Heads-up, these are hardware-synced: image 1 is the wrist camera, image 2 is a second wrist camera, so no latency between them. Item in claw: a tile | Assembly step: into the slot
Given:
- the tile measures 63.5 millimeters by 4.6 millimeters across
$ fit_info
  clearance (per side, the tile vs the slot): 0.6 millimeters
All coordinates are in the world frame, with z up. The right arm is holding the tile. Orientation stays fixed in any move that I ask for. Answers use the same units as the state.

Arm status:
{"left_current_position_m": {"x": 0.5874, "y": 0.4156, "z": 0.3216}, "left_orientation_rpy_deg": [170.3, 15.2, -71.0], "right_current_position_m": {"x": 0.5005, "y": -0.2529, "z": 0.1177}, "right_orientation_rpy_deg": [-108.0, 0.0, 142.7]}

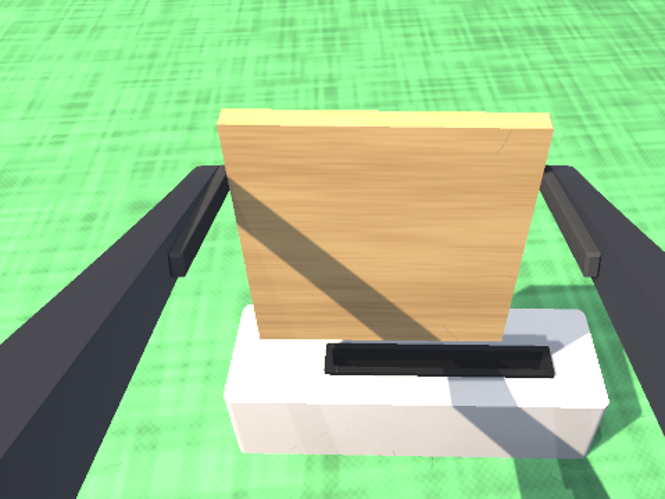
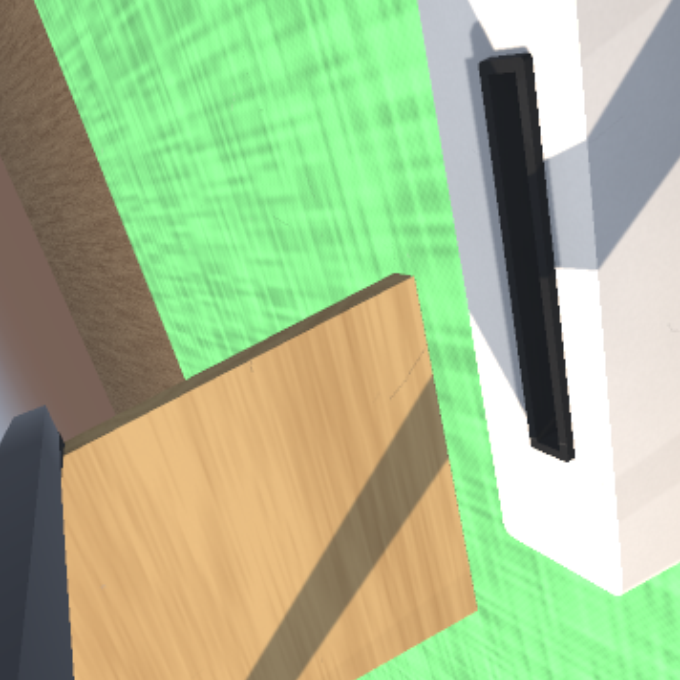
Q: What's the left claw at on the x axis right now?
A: 0.5874

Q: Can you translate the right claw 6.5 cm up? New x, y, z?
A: {"x": 0.5005, "y": -0.2529, "z": 0.1827}

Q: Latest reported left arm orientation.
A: [170.3, 15.2, -71.0]

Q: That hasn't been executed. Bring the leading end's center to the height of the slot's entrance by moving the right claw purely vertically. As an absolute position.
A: {"x": 0.5005, "y": -0.2529, "z": 0.0913}
